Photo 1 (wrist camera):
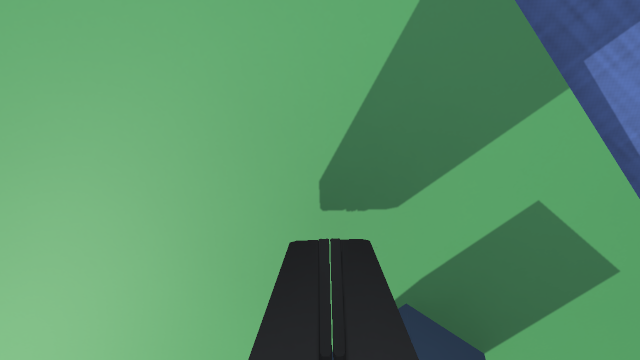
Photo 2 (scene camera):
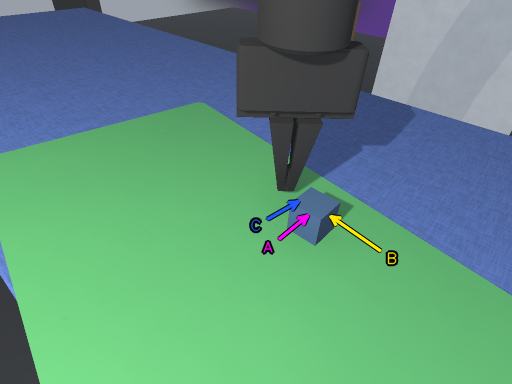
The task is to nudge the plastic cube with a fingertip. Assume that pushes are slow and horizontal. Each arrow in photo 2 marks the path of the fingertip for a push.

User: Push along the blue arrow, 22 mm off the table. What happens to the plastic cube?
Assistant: It slides, and turns clockwise by about 40° (seen from above).
